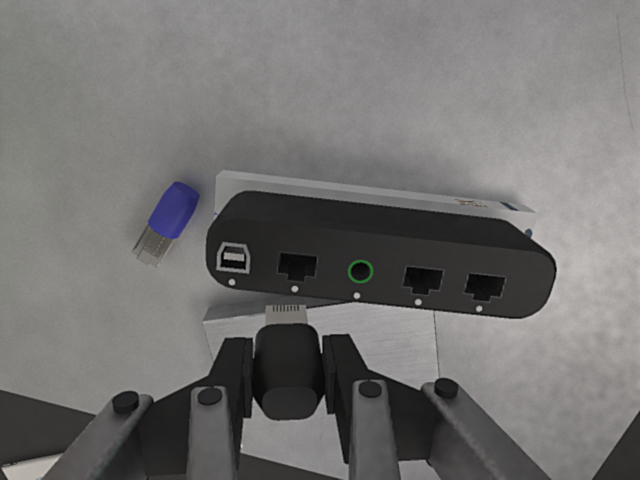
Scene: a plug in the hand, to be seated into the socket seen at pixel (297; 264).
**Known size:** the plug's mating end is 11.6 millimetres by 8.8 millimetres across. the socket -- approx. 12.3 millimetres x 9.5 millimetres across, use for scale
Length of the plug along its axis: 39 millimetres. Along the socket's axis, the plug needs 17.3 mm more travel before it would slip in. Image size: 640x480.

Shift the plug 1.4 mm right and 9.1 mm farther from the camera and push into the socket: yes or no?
No. That move goes the wrong way. Tilt the plug's rear end 5° left, pivoting on its leading end. Roll it 5° clockwise, as seen from its rear end. Move the plug 1.4 mm right and 9.1 mm closer to the camera. Then guide it straight in.
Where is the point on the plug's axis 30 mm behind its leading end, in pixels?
(288,378)
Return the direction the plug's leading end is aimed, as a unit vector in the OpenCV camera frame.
[-0.09, -0.33, 0.94]
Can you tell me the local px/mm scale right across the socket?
3.1
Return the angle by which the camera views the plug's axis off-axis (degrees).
29°
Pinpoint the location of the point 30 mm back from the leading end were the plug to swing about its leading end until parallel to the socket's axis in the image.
(276,378)
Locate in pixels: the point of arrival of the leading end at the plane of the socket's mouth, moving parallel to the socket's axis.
(289,289)
